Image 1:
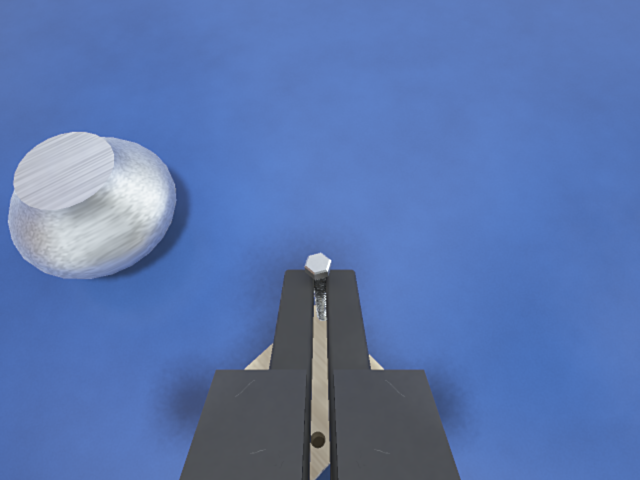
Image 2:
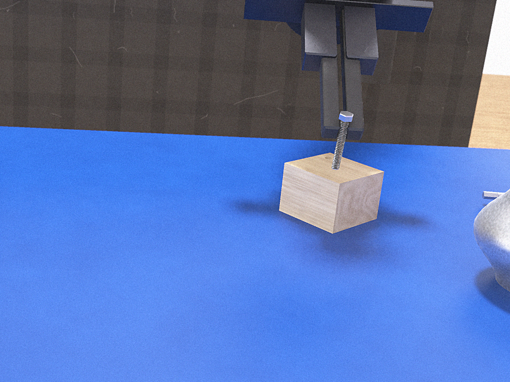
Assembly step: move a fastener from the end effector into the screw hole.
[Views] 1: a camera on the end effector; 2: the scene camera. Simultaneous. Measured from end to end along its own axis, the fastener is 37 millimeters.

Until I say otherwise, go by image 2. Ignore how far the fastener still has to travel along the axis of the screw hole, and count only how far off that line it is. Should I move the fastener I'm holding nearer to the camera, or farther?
I should move it farther.

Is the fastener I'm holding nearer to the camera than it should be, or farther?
It's nearer than it should be.

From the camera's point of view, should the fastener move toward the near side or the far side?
Toward the far side.

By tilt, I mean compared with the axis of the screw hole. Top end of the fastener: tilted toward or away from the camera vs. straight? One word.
toward

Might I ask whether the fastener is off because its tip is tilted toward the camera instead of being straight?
No

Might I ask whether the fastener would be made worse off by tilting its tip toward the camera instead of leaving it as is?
No

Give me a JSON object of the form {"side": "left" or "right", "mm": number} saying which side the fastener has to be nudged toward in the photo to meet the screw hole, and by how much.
{"side": "left", "mm": 5}

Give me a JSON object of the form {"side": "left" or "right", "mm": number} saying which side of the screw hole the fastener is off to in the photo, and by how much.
{"side": "right", "mm": 5}

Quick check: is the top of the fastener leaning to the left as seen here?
No.

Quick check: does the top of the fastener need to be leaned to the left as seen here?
Yes.
